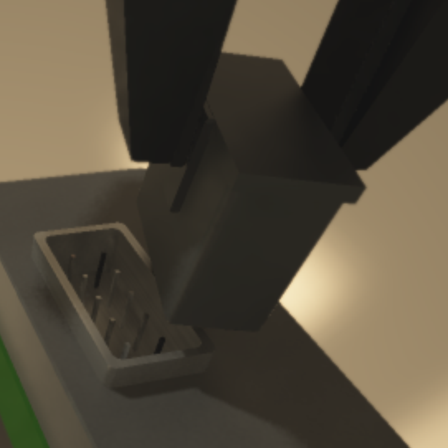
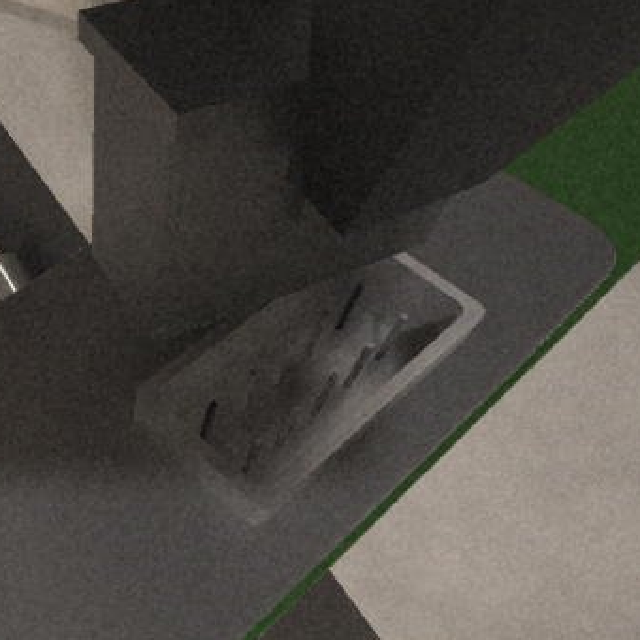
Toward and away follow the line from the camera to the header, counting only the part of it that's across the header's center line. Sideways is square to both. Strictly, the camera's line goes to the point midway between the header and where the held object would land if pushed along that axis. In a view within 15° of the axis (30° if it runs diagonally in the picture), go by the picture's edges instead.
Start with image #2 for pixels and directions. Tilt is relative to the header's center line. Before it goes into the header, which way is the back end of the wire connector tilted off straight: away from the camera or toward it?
The back end is tilted 3.6° away from the camera.
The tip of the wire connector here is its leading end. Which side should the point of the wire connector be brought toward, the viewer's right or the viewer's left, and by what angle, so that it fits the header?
The viewer's left, 1.8°
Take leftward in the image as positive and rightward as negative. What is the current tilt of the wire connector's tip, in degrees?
-1.8°
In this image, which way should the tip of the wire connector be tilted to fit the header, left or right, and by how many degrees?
Left, 1.8 degrees
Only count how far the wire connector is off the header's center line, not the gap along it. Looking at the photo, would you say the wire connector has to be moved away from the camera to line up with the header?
No
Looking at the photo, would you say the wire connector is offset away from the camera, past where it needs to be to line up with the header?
Yes
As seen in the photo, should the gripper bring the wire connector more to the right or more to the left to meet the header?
It should bring it more to the right.
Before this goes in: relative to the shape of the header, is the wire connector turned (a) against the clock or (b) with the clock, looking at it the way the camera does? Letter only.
b
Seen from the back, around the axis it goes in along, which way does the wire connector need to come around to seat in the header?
Counterclockwise
